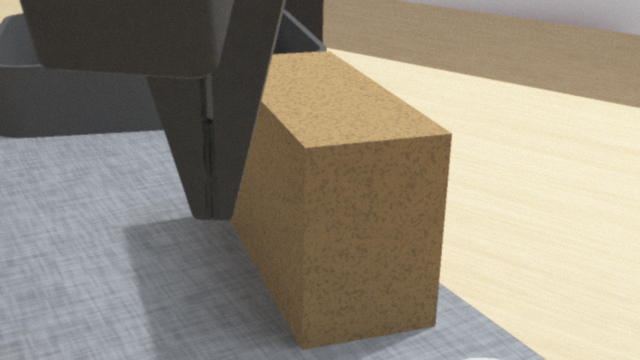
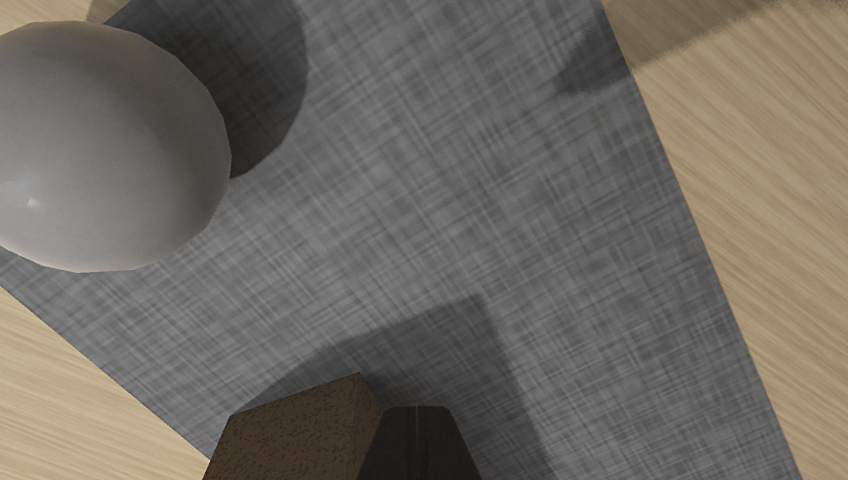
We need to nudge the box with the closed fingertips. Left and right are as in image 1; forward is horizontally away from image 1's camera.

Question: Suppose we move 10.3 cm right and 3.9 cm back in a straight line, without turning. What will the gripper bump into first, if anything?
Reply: Nothing
